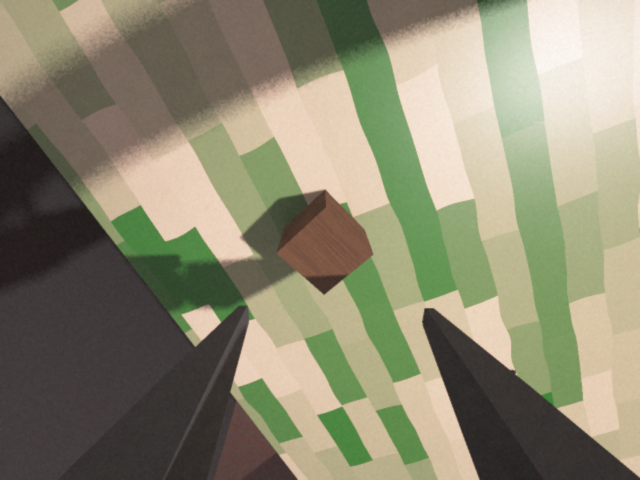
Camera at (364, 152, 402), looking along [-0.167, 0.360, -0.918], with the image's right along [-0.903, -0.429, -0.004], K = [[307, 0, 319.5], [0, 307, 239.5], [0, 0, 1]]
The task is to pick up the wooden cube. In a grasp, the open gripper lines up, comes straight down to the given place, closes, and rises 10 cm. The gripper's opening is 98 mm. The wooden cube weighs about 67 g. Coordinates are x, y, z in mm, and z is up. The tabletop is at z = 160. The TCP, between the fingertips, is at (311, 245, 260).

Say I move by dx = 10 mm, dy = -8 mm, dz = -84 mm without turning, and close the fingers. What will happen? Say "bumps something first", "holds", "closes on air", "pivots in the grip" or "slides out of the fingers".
holds

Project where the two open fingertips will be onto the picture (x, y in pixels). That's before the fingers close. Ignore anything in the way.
(262, 235) and (385, 237)

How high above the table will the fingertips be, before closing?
16 mm

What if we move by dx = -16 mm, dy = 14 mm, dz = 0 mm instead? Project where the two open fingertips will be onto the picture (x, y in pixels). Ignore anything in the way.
(266, 339) and (433, 342)

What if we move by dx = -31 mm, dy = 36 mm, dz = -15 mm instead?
(278, 355) and (425, 357)

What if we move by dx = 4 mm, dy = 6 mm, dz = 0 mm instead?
(237, 317) and (411, 319)

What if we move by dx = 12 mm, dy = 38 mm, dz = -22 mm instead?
(218, 327) and (366, 329)

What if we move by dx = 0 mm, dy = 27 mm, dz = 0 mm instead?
(233, 346) and (398, 348)

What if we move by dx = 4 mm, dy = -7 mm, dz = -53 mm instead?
(263, 257) and (401, 259)

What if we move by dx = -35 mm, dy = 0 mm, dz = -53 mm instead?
(308, 285) and (441, 287)
